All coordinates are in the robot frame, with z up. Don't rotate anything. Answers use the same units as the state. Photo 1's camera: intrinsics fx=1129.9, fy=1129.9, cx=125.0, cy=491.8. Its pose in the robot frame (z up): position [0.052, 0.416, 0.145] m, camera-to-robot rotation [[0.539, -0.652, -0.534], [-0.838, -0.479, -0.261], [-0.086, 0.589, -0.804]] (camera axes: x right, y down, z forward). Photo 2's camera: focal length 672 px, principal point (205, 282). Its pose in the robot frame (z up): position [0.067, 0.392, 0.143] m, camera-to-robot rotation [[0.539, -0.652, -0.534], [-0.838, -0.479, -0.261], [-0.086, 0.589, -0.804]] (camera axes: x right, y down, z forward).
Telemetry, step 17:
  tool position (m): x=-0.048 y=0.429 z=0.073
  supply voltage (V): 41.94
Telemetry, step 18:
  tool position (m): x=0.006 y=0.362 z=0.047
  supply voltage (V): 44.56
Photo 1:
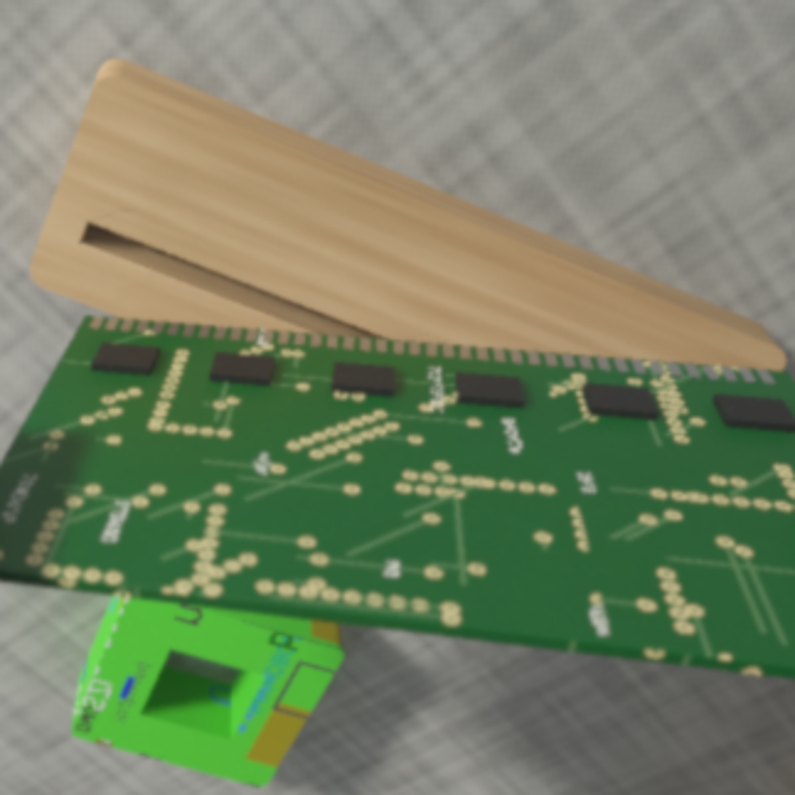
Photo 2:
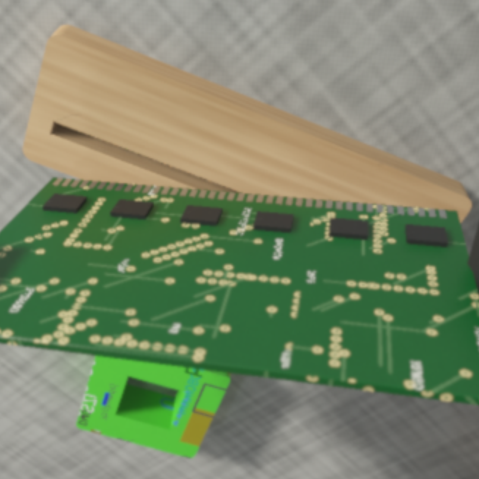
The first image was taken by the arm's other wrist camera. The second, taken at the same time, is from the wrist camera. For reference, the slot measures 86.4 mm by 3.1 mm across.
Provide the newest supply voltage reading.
44.56 V
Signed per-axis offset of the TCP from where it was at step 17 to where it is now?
x=0.054 y=-0.067 z=-0.026
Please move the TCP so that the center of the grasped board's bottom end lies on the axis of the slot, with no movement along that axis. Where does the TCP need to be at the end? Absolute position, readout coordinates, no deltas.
x=-0.001 y=0.361 z=0.047
